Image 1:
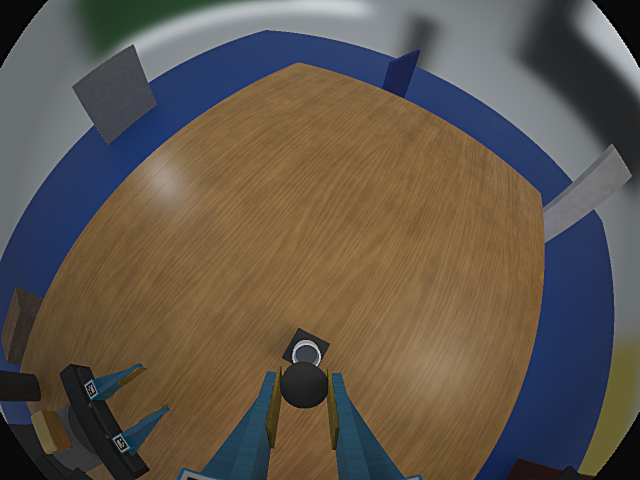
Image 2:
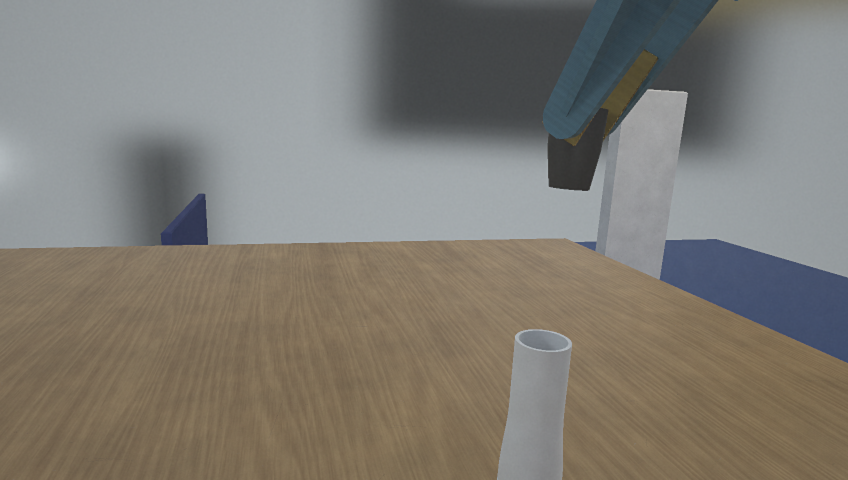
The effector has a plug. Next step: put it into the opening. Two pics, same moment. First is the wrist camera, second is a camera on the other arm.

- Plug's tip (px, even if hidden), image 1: [301, 375]
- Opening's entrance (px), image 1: [306, 356]
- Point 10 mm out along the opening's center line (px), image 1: [306, 357]
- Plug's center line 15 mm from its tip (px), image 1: [303, 380]
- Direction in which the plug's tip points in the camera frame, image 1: [-0.11, 0.42, 0.90]
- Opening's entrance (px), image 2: [543, 340]
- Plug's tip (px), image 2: [568, 188]
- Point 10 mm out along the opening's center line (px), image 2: [545, 317]
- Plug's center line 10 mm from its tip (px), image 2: [572, 161]
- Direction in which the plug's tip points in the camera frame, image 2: [-0.08, 0.98, 0.20]
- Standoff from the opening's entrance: 64.5 mm
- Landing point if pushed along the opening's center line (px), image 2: [552, 346]
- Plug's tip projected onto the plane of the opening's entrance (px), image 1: [302, 363]
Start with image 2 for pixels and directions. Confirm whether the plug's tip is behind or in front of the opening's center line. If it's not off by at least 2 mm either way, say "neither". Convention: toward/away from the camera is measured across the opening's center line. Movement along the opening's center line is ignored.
In front
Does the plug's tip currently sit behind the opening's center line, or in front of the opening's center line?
In front
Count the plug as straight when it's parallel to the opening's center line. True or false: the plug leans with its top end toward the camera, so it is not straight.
False
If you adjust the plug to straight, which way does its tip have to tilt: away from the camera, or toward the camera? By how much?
Away from the camera, 2 degrees
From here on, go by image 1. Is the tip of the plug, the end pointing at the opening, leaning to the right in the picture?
No
